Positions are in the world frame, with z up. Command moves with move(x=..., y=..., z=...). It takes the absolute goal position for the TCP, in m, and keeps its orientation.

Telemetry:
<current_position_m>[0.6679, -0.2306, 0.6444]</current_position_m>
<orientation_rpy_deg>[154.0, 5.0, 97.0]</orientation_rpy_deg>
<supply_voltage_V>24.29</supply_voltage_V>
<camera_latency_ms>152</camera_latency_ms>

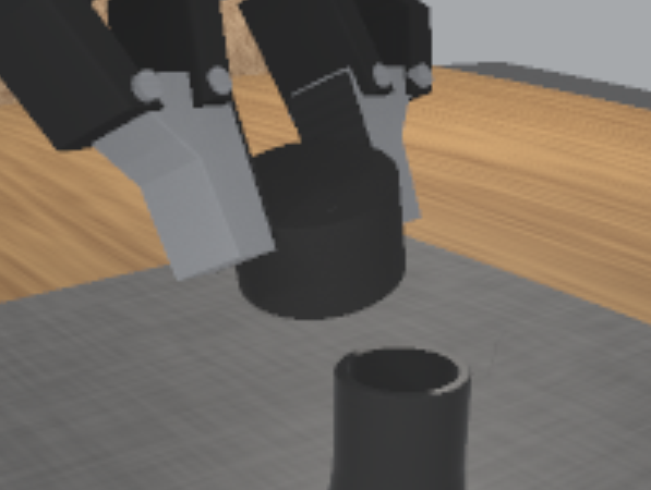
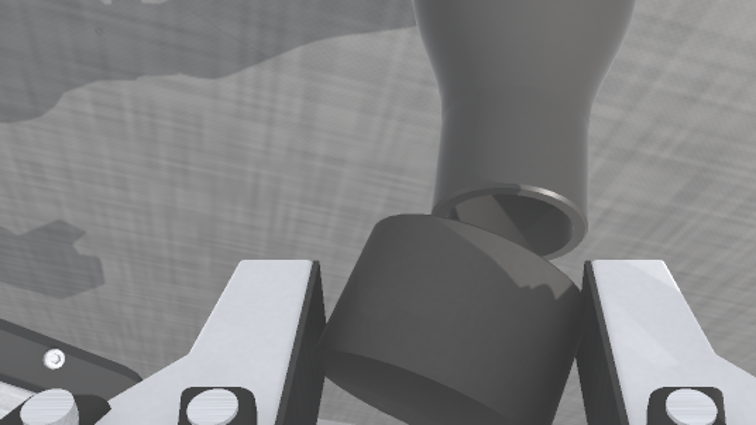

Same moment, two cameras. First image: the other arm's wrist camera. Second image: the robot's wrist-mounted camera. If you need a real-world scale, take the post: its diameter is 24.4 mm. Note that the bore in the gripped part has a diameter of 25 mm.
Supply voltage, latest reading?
24.29 V
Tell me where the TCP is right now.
[0.6679, -0.2306, 0.6444]
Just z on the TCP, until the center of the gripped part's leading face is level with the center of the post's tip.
move(x=0.6679, y=-0.2306, z=0.6283)
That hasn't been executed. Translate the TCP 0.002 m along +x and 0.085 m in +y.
move(x=0.6699, y=-0.1456, z=0.6444)
